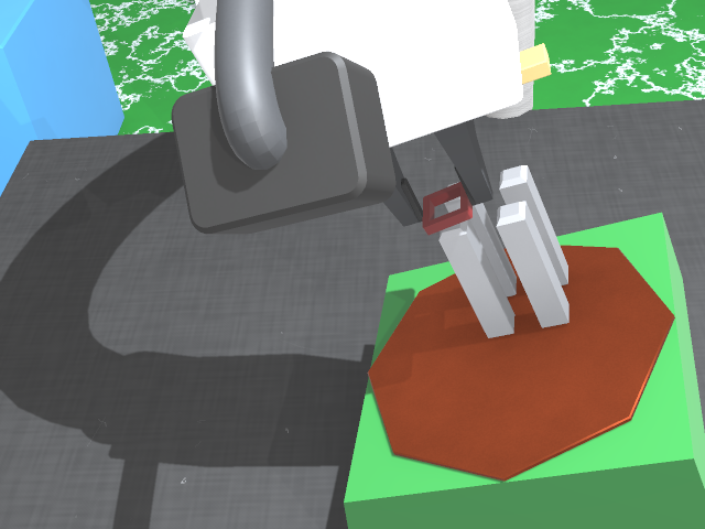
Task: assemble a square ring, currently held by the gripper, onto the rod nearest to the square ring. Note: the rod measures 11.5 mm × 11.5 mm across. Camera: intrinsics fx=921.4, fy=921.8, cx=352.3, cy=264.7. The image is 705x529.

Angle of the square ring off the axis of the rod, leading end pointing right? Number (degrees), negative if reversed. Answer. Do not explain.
+6
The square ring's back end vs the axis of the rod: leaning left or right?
left
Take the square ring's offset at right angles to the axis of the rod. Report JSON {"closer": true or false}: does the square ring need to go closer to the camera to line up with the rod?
{"closer": true}
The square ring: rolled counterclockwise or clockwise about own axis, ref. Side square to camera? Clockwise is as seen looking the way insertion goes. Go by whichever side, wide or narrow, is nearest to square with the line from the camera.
clockwise
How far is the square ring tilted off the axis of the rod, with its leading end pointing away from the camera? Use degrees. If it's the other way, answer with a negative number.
+1
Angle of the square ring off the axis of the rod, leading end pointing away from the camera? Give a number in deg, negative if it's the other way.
+1
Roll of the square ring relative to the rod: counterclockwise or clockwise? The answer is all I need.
counterclockwise
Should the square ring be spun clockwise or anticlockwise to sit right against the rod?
clockwise
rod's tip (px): [451, 224]
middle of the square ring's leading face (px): [450, 211]
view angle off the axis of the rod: 55°
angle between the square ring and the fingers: 6°
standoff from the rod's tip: 3.3 mm
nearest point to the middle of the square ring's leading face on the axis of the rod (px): [448, 218]
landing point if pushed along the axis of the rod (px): [453, 217]
